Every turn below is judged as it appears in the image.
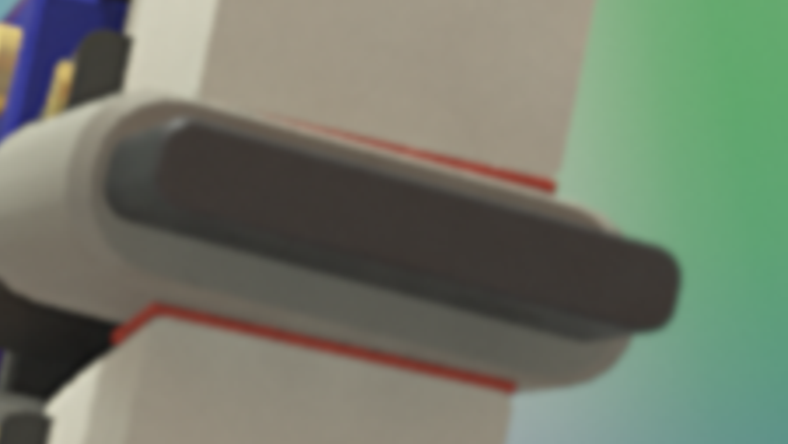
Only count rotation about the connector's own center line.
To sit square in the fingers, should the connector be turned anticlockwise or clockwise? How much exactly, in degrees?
Anticlockwise, 1 degree
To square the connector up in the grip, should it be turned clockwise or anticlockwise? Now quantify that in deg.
Anticlockwise, 1 degree
